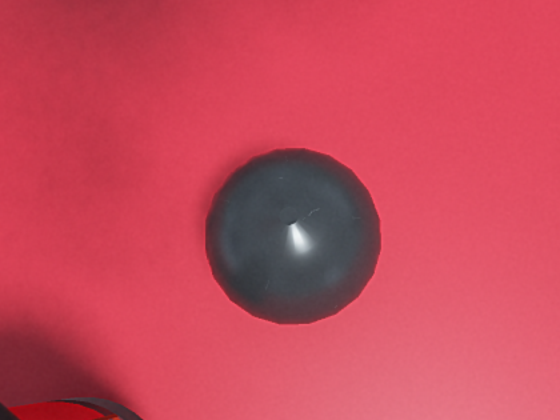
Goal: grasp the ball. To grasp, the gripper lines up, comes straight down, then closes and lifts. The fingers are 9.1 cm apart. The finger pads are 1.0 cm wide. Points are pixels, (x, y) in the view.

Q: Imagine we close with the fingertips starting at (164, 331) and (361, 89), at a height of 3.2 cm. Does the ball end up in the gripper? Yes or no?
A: Yes
